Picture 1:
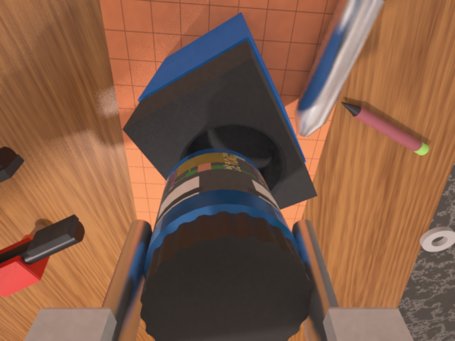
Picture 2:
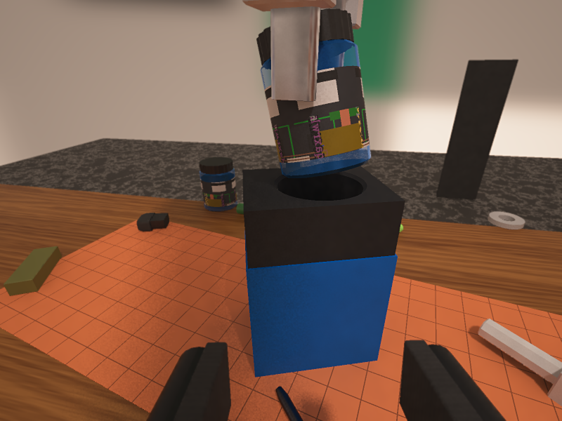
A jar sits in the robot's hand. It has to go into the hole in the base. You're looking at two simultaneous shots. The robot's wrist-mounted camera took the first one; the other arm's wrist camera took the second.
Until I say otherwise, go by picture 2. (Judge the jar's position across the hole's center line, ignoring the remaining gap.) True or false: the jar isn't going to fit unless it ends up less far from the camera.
False

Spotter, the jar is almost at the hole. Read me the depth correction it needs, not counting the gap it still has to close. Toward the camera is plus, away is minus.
-10 mm

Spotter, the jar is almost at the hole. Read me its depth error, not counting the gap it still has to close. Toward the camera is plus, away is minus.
+10 mm

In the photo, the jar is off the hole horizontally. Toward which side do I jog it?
The left side

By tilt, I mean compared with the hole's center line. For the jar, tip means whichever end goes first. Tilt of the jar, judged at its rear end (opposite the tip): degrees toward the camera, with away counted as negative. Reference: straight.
-9°

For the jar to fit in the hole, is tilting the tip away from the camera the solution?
Yes

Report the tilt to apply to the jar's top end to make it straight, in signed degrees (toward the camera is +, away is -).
+9°

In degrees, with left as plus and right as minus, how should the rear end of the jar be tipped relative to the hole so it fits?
-12°
